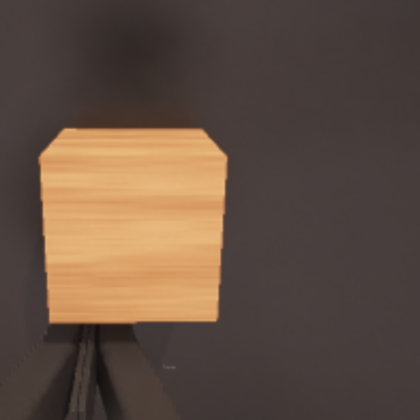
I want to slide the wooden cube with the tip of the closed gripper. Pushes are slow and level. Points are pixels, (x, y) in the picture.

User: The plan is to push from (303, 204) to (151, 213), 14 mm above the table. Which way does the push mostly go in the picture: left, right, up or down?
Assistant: left

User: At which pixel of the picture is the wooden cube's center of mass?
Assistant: (133, 216)

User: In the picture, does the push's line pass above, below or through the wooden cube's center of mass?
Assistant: Through it

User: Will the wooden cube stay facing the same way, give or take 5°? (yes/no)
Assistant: yes
